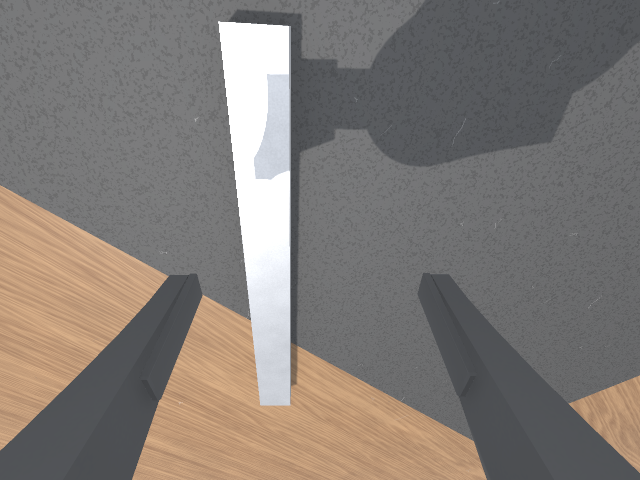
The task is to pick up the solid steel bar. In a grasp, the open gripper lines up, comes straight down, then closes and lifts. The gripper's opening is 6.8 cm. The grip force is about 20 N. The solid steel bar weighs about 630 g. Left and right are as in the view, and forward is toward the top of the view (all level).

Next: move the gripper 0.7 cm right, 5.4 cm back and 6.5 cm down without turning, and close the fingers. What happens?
A finger hits the solid steel bar on the way in.

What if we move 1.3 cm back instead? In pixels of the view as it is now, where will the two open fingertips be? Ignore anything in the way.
(209, 313) and (412, 312)

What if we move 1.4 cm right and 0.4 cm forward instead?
(245, 272) and (469, 271)

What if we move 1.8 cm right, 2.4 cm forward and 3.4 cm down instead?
(264, 167) and (454, 168)

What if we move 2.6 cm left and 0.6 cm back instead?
(120, 299) and (334, 298)

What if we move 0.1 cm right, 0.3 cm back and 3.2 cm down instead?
(229, 233) and (399, 233)

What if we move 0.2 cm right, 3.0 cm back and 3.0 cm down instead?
(240, 287) and (393, 286)

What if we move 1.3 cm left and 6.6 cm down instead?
(214, 190) and (355, 190)
